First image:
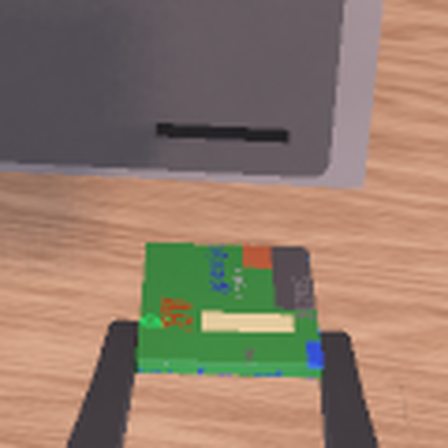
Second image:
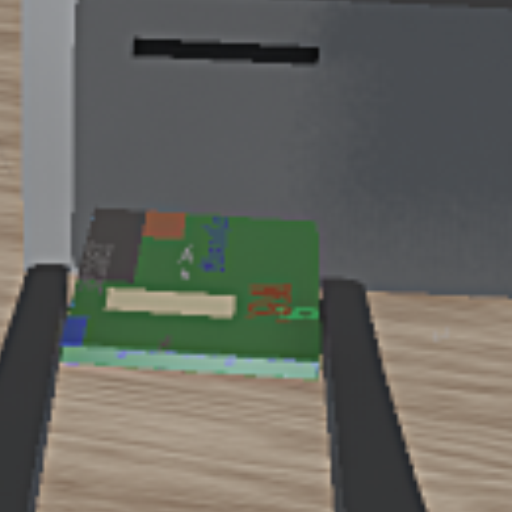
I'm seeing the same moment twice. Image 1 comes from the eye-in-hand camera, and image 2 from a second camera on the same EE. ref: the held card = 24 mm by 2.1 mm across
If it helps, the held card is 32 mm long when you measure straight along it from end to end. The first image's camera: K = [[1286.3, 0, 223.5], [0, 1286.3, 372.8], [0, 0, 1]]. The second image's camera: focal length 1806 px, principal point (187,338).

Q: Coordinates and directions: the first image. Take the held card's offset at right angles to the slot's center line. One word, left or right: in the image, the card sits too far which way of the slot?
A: right
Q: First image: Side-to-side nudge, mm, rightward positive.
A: -1.9 mm
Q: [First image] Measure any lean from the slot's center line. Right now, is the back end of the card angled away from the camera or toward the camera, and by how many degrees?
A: Away from the camera, 3.2 degrees
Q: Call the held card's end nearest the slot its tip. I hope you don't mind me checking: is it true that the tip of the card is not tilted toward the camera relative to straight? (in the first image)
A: No
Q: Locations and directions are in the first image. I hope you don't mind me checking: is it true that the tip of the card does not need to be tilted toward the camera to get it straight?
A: Yes
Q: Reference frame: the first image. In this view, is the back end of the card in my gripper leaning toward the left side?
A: No
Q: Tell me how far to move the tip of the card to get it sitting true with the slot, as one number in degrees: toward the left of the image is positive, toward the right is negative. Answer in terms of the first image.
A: -2.0°
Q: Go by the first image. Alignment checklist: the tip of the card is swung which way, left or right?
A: left
